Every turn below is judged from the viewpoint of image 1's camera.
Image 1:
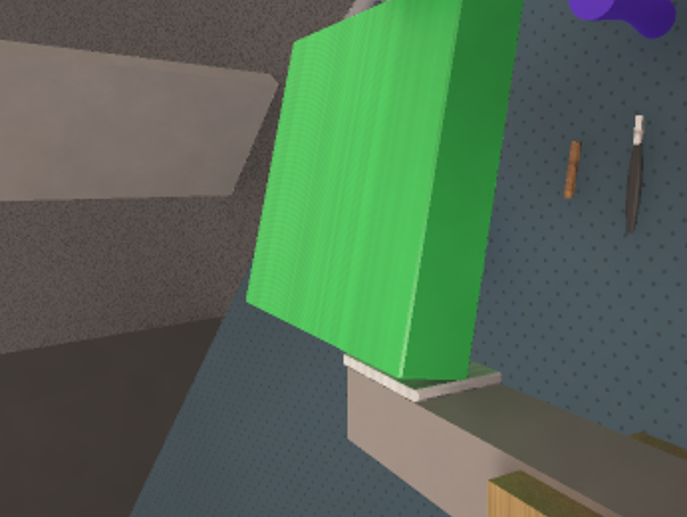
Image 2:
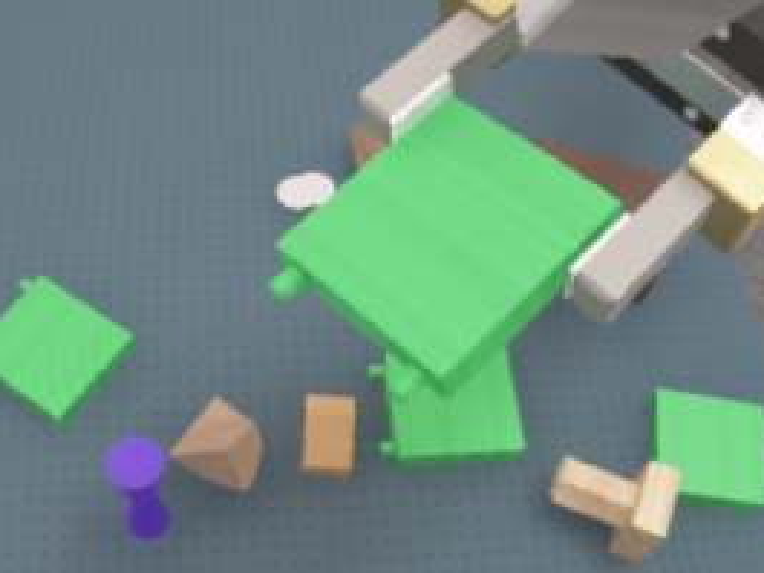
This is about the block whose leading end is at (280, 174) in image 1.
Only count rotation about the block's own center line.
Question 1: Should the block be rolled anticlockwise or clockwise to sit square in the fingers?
anticlockwise
